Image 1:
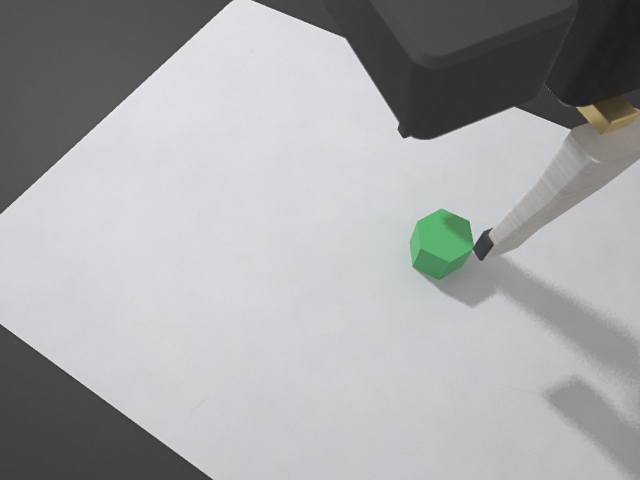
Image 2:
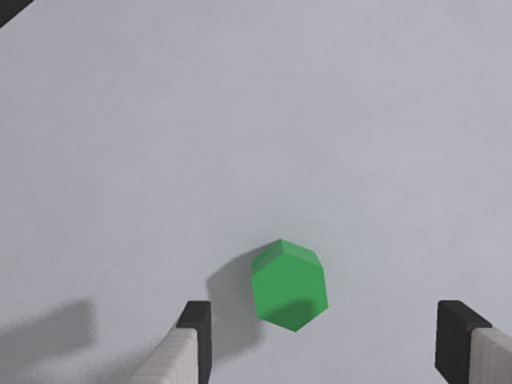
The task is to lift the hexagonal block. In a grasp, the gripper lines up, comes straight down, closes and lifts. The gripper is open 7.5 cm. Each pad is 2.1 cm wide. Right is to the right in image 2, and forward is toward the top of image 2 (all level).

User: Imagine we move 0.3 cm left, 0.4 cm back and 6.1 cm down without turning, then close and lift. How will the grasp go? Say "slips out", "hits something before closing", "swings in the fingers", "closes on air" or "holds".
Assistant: holds
